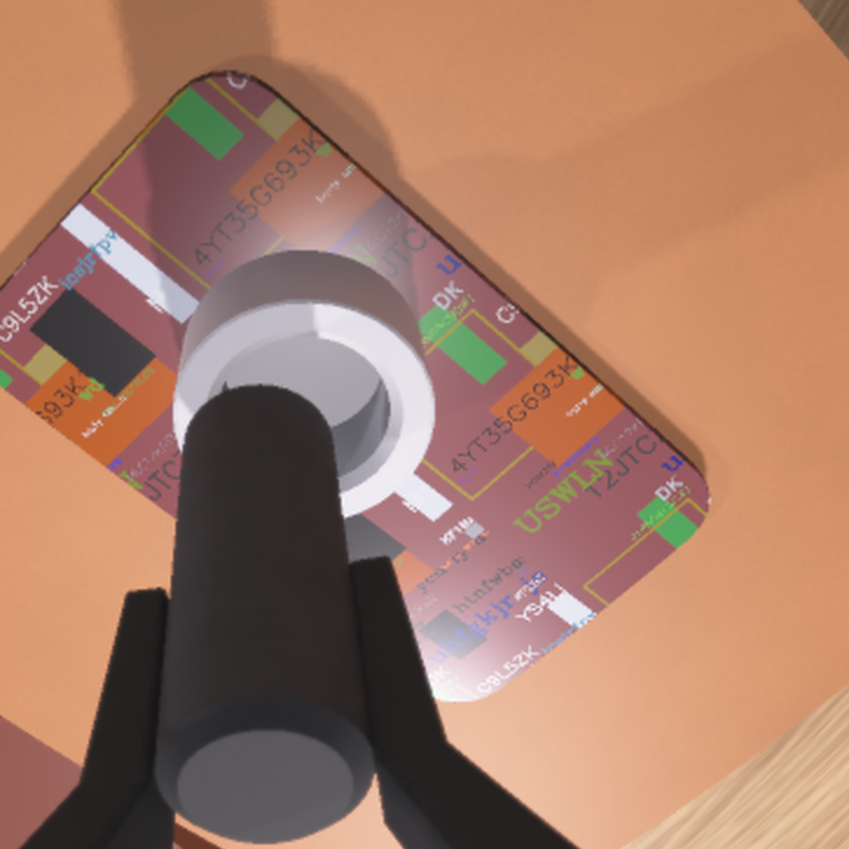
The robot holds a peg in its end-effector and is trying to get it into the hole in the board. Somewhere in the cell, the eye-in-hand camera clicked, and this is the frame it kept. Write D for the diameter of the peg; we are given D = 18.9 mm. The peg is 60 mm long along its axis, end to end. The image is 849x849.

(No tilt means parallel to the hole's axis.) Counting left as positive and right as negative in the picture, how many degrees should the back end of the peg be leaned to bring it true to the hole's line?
1.9°
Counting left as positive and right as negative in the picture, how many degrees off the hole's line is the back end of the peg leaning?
-1.9°
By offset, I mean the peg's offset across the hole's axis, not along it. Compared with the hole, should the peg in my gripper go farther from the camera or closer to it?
It should go closer to the camera.
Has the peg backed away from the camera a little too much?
Yes
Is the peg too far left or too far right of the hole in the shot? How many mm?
Left, 6 mm
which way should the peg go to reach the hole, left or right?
right
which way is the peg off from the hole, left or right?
left
